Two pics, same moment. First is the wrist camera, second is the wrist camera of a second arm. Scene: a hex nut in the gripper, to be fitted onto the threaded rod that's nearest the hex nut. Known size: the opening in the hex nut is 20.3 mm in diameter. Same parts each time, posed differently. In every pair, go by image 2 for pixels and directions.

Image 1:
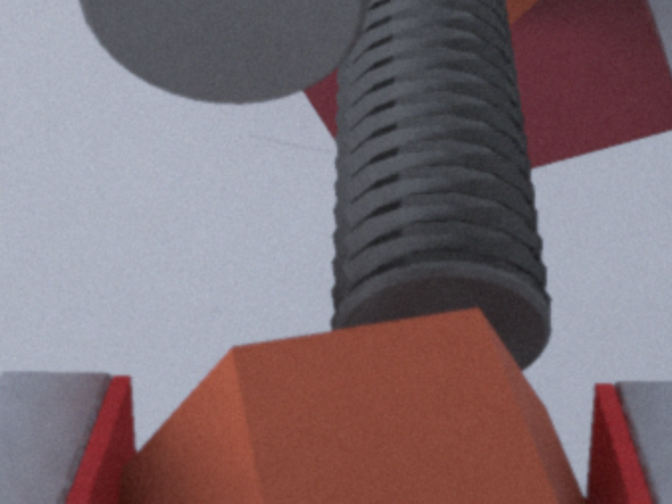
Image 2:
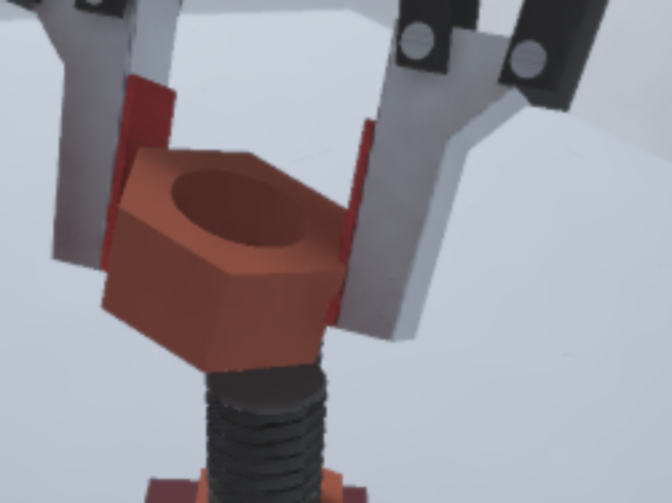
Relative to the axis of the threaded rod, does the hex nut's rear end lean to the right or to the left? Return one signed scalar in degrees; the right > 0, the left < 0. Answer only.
13

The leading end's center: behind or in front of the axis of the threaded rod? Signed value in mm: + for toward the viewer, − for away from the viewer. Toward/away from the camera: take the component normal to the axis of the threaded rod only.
-4

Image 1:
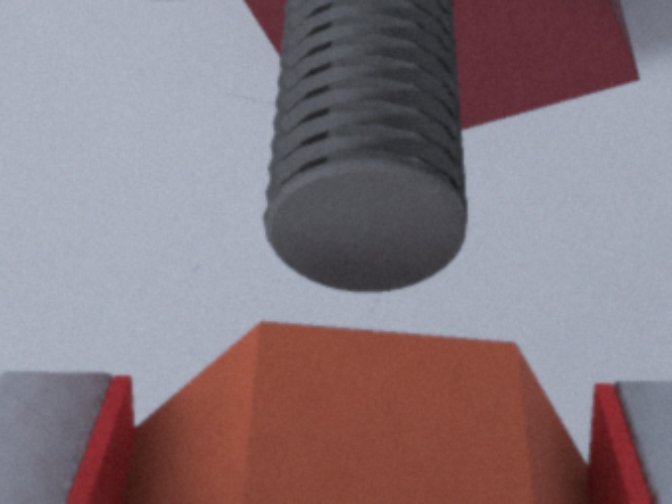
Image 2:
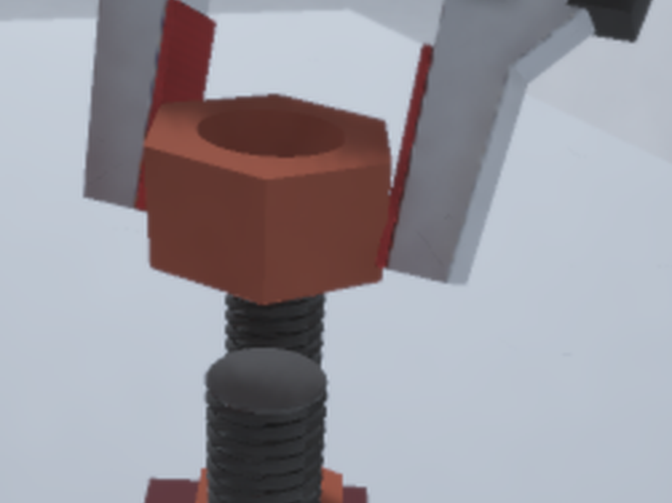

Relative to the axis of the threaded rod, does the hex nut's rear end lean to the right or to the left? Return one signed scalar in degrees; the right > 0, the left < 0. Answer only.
0

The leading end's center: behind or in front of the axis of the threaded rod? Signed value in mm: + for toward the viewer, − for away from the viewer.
0

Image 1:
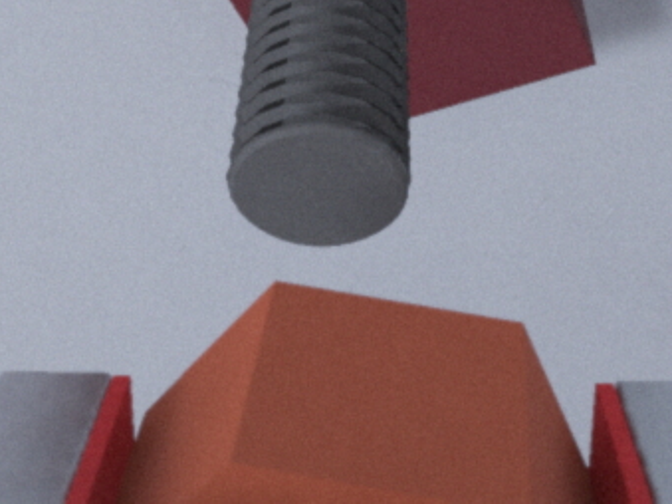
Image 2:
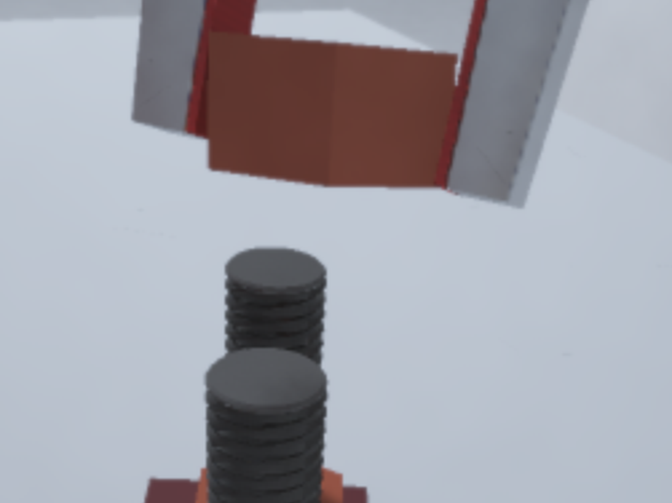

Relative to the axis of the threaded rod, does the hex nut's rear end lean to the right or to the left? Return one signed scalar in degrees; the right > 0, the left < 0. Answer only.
1

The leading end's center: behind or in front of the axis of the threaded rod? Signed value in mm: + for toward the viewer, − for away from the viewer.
-3

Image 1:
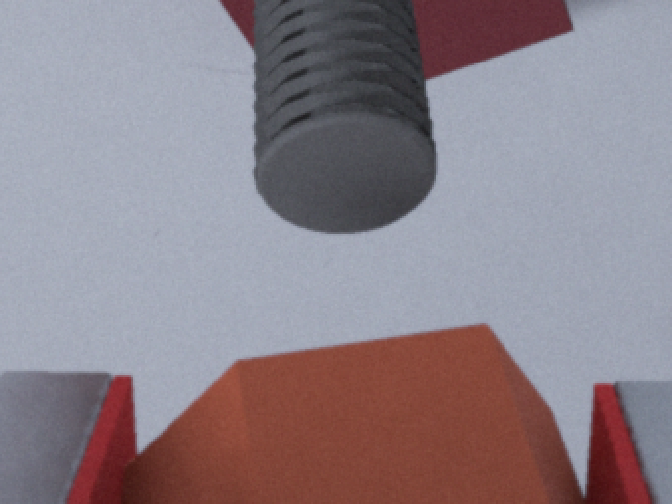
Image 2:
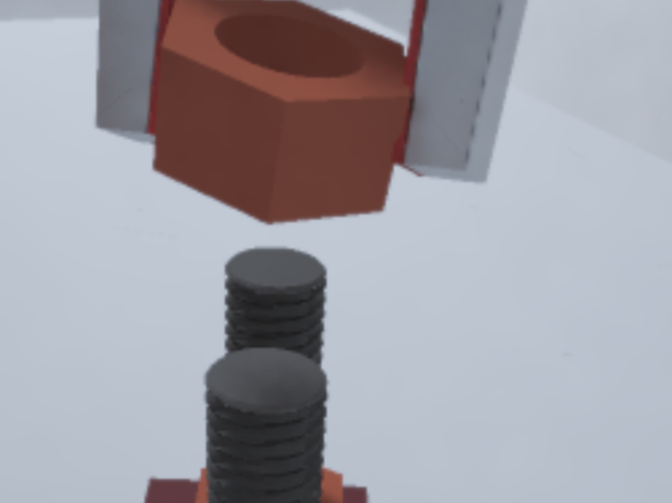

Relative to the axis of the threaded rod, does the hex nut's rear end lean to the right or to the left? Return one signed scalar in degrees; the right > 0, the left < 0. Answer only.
7

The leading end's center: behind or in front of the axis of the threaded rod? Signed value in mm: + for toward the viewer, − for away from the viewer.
-6

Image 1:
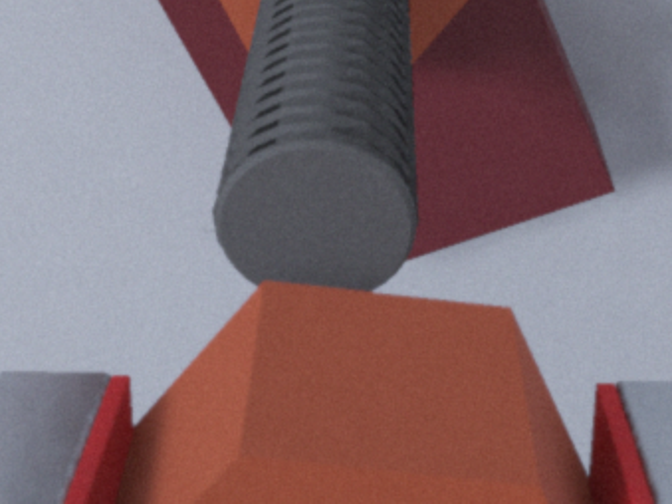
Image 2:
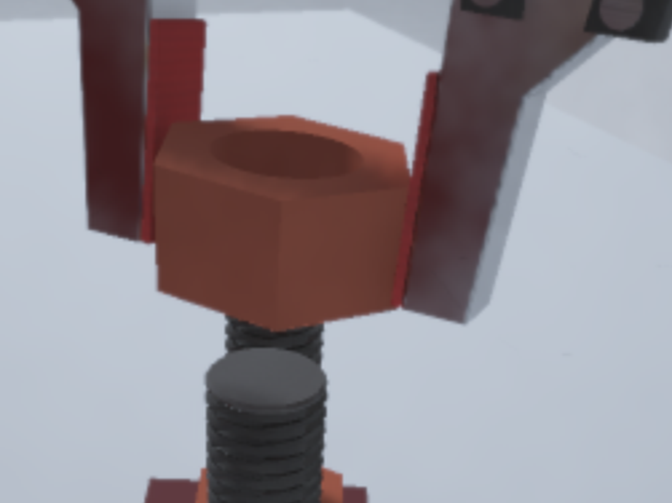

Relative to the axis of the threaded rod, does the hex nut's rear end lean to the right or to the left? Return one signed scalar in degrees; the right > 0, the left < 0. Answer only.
1

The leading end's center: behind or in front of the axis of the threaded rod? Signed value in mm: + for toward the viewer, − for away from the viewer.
7
